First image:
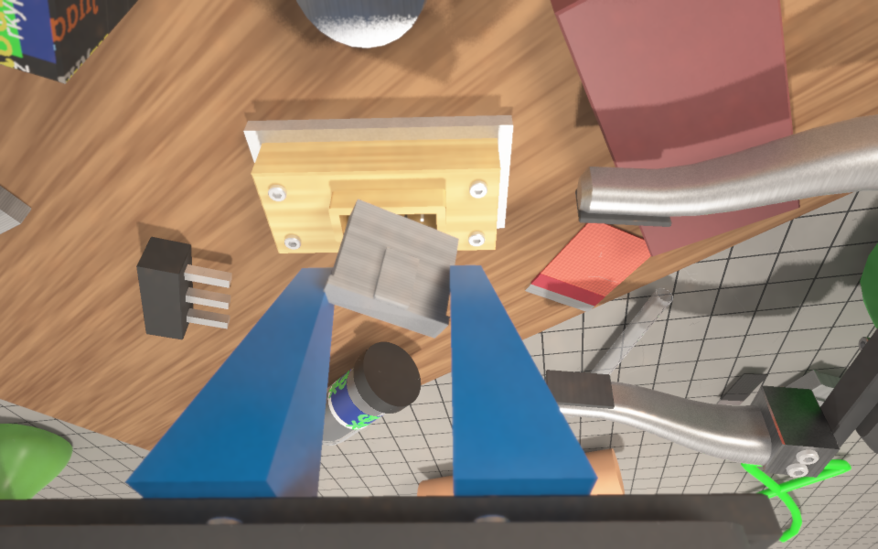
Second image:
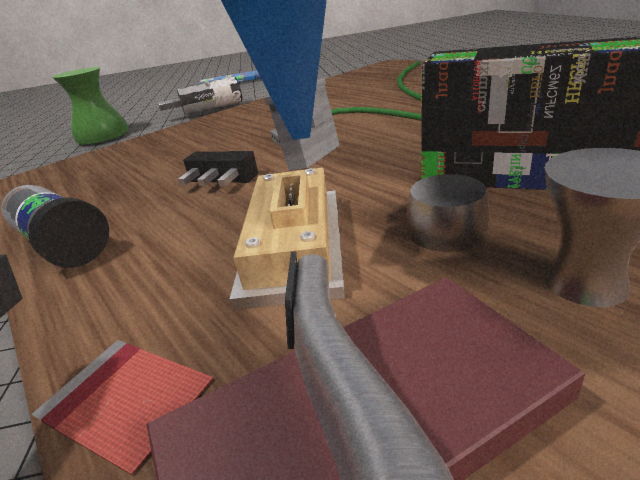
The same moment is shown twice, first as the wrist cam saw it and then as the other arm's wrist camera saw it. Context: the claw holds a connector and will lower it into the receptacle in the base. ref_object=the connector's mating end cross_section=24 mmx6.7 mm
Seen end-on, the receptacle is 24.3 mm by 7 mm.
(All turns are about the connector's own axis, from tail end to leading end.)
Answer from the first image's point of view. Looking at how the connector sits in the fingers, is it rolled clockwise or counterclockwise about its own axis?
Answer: Clockwise
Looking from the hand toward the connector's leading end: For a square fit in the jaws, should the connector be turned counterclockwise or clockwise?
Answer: Counterclockwise
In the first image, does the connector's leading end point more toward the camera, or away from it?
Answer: Away
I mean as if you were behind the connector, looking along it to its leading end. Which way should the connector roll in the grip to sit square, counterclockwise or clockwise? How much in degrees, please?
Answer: 25° counterclockwise
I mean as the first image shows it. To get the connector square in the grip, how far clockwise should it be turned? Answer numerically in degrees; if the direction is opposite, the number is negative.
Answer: -25
